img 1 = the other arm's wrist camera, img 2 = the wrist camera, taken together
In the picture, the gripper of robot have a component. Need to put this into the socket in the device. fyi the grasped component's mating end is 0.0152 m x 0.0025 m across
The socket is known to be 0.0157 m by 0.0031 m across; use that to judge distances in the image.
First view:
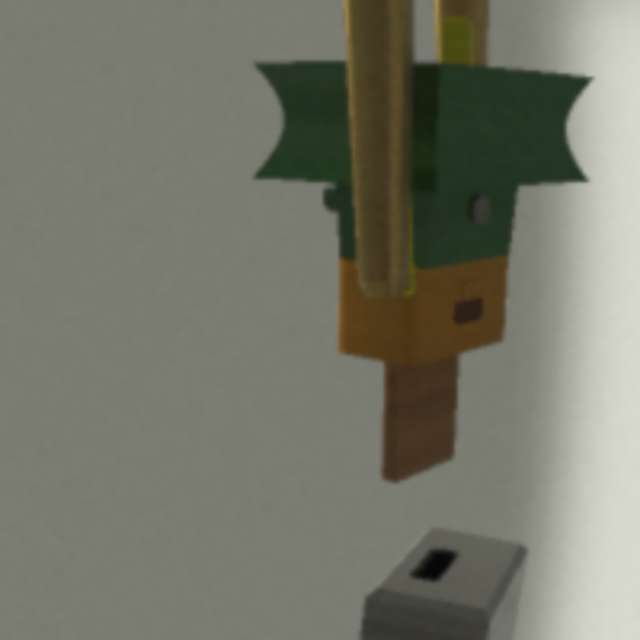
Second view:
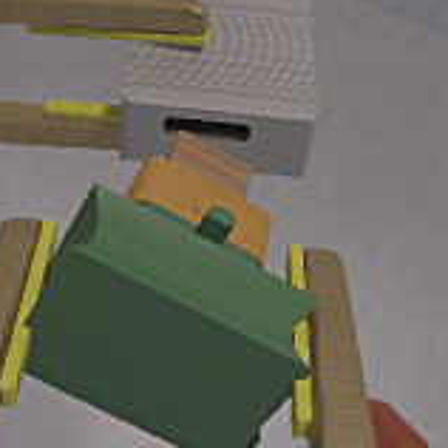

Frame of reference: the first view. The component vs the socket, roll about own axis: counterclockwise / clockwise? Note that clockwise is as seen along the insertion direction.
clockwise

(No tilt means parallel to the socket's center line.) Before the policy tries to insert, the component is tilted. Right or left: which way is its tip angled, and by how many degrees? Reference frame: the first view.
Right, 5 degrees

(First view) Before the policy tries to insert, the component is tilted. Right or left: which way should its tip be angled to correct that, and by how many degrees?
Left, 5 degrees

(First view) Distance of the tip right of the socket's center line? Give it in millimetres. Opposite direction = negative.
-4

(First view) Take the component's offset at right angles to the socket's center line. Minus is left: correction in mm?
4 mm

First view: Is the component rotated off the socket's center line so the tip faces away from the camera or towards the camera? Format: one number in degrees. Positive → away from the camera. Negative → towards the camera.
+7

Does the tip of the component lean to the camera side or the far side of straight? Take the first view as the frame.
It leans to the far side, by 7°.

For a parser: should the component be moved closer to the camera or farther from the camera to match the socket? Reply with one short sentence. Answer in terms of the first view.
It should be moved closer to the camera.

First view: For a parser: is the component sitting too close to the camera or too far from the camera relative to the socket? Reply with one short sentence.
It is too far from the camera.

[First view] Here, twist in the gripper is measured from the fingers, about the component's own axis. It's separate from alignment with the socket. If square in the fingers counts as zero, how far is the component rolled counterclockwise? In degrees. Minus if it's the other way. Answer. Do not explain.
-22
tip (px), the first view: (418, 468)
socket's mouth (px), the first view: (435, 564)
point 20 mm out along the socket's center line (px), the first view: (455, 423)
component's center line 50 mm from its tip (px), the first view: (431, 102)
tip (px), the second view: (214, 152)
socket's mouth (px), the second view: (207, 129)
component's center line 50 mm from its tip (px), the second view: (158, 343)
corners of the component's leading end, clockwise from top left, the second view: (182, 129), (251, 166), (245, 175), (176, 138)
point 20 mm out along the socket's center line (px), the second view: (202, 196)
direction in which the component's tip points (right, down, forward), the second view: [0.22, -0.64, 0.74]
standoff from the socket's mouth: 13 mm
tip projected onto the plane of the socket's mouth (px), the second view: (216, 111)
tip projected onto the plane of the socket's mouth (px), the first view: (407, 555)
